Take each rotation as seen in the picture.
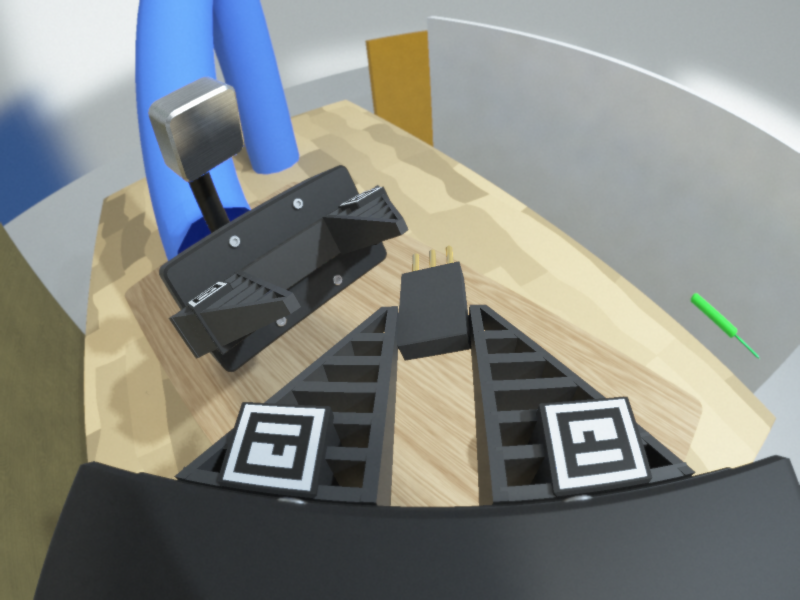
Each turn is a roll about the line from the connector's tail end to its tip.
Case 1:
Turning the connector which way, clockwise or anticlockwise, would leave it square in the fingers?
clockwise
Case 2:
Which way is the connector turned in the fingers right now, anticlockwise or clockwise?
anticlockwise
